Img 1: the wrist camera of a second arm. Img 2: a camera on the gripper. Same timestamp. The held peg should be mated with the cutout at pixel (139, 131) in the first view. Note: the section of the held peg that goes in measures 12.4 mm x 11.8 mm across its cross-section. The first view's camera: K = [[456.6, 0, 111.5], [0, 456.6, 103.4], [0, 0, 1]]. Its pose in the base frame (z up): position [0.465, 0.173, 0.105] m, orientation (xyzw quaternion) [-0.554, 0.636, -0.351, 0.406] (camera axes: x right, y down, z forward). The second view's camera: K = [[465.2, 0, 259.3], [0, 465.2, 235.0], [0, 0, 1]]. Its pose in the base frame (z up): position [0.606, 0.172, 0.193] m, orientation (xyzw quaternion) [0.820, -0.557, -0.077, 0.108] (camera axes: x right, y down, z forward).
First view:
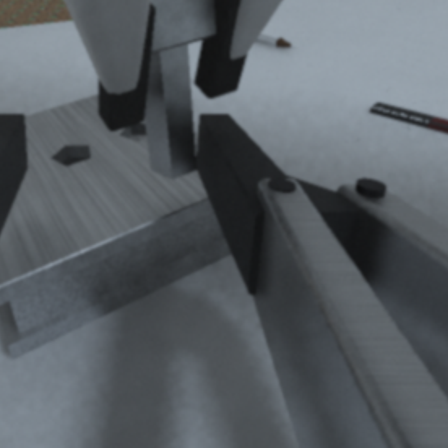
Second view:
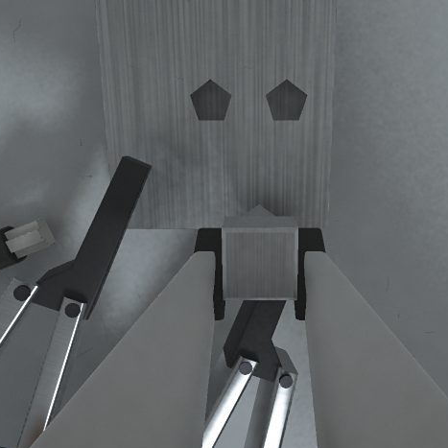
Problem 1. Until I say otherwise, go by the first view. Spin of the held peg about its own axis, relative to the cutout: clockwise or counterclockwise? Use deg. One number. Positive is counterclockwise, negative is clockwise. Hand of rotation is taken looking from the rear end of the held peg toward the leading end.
0
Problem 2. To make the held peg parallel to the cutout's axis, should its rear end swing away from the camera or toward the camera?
Toward
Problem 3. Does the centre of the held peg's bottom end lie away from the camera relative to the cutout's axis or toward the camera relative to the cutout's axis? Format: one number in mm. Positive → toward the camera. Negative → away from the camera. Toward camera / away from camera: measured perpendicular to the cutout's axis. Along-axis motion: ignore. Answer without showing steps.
41
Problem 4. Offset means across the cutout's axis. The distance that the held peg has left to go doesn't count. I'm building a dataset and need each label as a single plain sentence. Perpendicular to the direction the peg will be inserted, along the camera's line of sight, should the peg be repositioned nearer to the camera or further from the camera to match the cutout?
It should be repositioned further from the camera.
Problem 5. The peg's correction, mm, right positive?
-10 mm
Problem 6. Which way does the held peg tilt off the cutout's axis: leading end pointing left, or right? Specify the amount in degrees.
0°
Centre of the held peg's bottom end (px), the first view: (174, 167)
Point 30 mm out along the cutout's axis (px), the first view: (130, 53)
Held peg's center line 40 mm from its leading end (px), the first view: (160, 23)
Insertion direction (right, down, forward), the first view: [0.13, 0.90, 0.42]
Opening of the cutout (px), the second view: (286, 102)
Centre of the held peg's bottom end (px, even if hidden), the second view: (259, 222)
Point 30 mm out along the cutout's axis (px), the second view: (291, 100)
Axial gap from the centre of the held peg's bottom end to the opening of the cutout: 10 mm
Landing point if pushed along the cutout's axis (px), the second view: (259, 216)
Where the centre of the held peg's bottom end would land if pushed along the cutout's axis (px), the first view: (176, 197)
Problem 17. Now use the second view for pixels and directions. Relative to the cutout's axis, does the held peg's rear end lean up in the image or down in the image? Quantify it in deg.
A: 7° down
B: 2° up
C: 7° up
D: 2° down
B
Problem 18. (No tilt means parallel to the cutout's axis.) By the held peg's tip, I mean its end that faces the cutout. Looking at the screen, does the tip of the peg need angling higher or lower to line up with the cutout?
Higher
